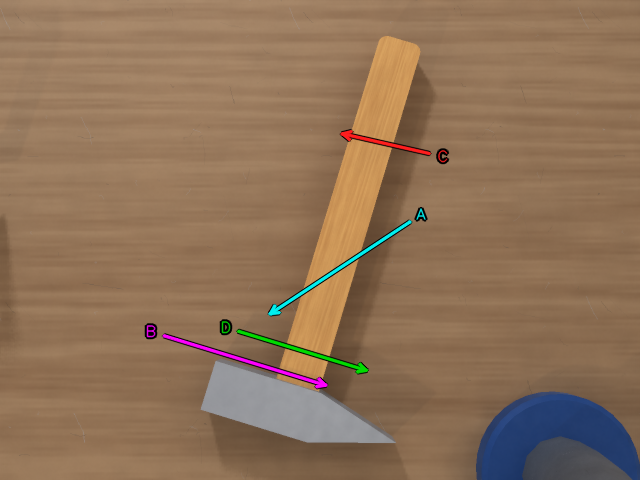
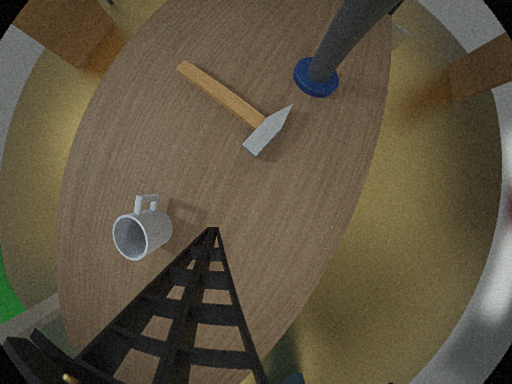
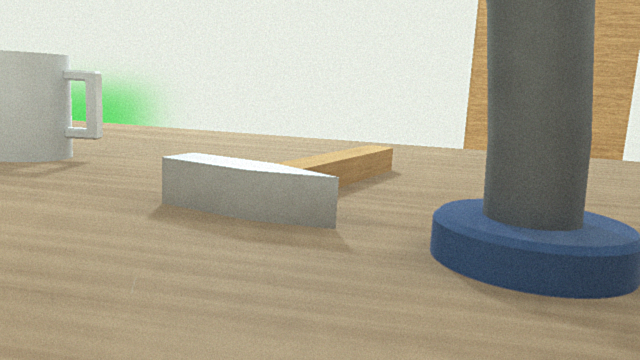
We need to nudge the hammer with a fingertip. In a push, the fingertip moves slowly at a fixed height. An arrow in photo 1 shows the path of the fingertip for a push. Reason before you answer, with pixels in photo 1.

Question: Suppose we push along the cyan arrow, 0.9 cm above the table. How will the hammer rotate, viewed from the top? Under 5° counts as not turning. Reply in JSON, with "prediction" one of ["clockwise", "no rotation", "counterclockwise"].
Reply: Center of mass: (291, 383)
Path: (409, 221) to (270, 313)
Looking along the push, its line passes 4.0 cm right of the center of mass.
Pushing on the right turns it counterclockwise.
Answer: {"prediction": "counterclockwise"}
